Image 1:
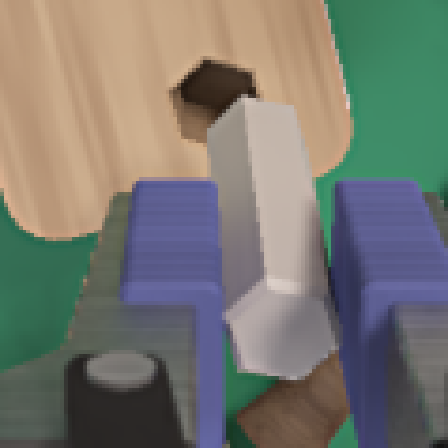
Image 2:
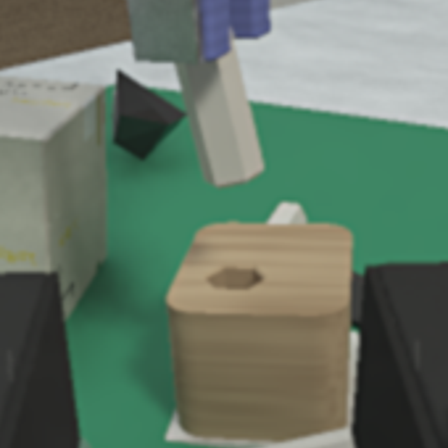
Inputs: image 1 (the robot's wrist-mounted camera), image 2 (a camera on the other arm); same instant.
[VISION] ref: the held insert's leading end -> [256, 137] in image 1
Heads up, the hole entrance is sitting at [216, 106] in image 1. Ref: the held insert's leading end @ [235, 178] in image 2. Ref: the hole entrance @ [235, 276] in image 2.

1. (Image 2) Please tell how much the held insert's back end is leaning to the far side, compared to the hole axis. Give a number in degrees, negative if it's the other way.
3
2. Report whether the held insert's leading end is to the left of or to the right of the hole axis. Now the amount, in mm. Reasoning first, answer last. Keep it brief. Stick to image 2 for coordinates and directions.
Tip at [235, 178], hole at [235, 276]
Gap along the axis ≈ 22.2 mm
Pushed straight in, it lands at [240, 286]
Its miss has a component of 4.7 px right
Scale that way ≈ 5.06 px/mm
Offset = 4.7 / 5.06 = 0.9 mm
Answer: 0.9 mm right
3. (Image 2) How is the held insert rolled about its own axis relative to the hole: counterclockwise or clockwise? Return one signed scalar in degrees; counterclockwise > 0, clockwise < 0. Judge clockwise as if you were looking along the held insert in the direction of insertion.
2
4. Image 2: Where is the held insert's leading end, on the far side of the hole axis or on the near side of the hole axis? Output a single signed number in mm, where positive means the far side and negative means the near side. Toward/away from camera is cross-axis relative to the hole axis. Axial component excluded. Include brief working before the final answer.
Image 2: tip at [235, 178], hole at [235, 276]
Image 1: tip at [256, 137], hole at [216, 106]
Let g be the gap along the axis, d the offset away from image 2's camera, and s the offset to the right in image 2
s ≈ 0.9 mm
In image 2 it looks 18.0 mm out along the axis: 0.9 g + 0.43 d = 18.0
In image 1 it looks 4.2 mm across the axis (right is positive): -0.94 d - 0.35 s = 4.2
Solving: g = 22.3 mm, d = -4.8 mm
Answer: -4.8
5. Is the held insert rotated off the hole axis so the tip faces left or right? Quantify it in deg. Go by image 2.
11° right
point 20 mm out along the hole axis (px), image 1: [219, 156]
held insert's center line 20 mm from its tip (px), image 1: [269, 235]
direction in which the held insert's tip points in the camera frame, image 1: [-0.03, -0.34, 0.94]
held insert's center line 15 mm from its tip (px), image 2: [215, 99]
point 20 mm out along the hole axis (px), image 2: [230, 181]
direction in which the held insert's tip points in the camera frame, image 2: [0.24, 0.90, 0.36]
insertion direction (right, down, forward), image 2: [0.05, 0.91, 0.42]
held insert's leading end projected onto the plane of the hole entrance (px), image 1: [249, 84]
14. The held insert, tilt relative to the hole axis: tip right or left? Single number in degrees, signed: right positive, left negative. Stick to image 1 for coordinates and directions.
-1
